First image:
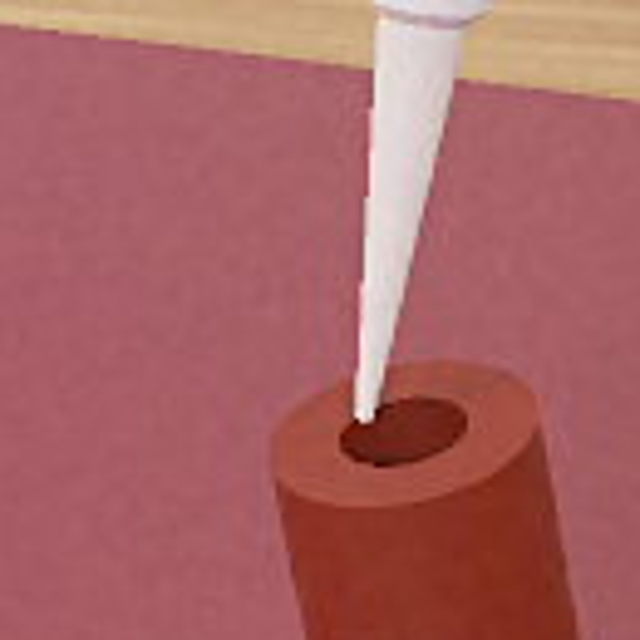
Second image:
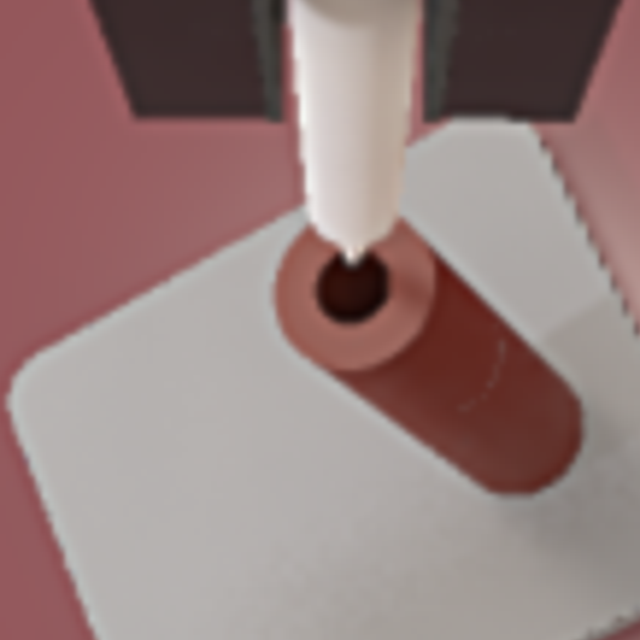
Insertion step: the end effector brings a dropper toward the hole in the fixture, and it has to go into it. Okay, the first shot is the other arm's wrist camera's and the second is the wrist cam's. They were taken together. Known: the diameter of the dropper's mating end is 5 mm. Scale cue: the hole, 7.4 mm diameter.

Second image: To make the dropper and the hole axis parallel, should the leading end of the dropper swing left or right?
Right
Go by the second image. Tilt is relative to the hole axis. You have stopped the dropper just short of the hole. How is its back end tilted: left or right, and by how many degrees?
Right, 19°
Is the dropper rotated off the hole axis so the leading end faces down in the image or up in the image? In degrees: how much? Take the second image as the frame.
Up, 8°
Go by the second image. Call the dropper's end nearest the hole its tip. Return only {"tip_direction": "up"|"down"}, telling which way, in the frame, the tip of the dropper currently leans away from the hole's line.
{"tip_direction": "up"}
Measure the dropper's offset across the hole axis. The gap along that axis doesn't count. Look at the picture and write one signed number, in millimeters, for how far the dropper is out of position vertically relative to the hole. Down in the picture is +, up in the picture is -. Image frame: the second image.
-2.7 mm
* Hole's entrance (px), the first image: [403, 431]
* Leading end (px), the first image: [364, 417]
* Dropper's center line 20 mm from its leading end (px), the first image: [414, 78]
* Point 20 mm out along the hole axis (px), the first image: [342, 117]
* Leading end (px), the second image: [353, 256]
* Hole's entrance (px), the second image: [353, 286]
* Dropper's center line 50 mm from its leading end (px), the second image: [354, 128]
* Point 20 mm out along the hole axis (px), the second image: [273, 218]
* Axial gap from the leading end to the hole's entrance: 0.3 mm
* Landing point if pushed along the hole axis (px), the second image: [354, 257]
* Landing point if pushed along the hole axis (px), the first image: [365, 422]
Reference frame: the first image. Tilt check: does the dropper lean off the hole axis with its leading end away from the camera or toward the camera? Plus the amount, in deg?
Toward, 10°
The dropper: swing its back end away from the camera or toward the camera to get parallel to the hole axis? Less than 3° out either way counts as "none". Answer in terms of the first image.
Toward
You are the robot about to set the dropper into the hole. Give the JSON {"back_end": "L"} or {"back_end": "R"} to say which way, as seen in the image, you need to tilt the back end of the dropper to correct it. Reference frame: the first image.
{"back_end": "L"}
